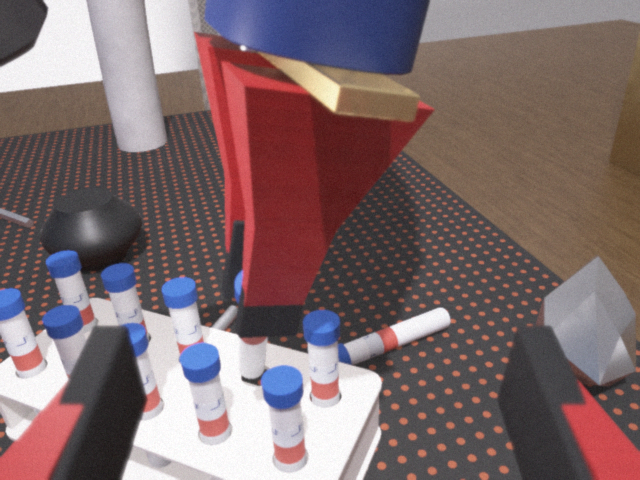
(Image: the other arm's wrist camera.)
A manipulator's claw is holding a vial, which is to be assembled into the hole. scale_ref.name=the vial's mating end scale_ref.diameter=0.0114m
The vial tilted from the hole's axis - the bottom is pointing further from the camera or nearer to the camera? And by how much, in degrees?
25 degrees further
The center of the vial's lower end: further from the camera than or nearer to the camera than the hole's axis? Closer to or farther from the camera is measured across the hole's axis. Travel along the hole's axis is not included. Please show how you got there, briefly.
Bottom at (251, 366), hole at (256, 375)
Gap along the axis ≈ 2.4 mm
Pushed straight in, it lands at (252, 370)
Its miss has a component of 5.0 px further from the camera
Scale that way ≈ 1.61 px/mm
Offset = 5.0 / 1.61 = 3.1 mm
=> further
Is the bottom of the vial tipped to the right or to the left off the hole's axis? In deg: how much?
5 degrees left
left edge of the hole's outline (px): (240, 378)
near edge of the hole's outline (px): (258, 386)
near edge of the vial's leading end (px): (252, 378)
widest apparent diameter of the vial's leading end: 24 px
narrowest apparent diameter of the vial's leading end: 22 px
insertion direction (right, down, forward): [0.04, 0.85, 0.52]
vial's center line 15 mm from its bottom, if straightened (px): (247, 340)
